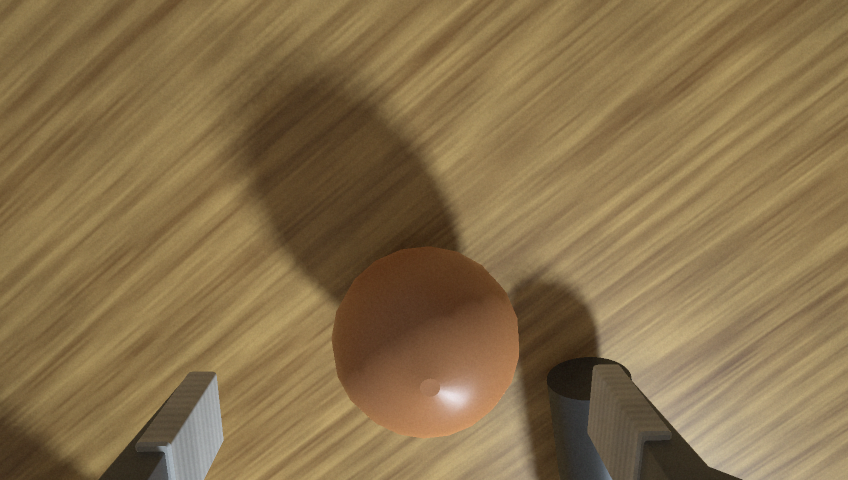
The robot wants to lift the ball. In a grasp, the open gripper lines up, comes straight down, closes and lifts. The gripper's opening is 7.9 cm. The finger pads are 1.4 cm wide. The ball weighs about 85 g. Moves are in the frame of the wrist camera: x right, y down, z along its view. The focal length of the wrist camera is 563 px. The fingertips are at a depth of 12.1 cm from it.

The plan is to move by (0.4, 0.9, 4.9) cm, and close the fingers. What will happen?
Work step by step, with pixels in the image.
Open fingertips: (294, 388) and (555, 383)
Their height above the table: 6.1 cm
Way in: clear.
The fingers overlap it by 0.4 cm from their tips.
They meet a corner or a slope.
That's too steep for friction to hold.
Answer: It slips out of the fingers as they lift.

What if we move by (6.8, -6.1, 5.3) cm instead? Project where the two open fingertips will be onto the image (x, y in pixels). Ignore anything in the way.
(504, 155) and (756, 154)

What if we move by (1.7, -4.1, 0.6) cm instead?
(308, 216) and (657, 213)

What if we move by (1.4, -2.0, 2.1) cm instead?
(306, 302) and (618, 298)

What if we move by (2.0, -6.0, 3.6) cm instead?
(339, 149) and (621, 148)
